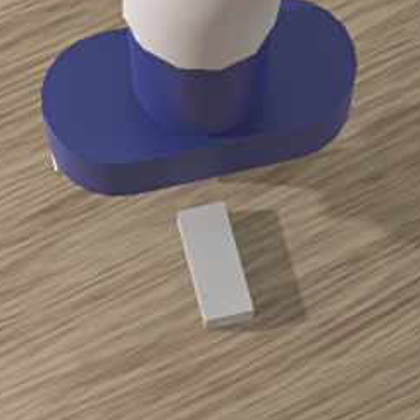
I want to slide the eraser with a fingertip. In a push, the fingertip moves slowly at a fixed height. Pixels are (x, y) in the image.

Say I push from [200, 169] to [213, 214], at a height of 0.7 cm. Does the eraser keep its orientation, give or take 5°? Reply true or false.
true
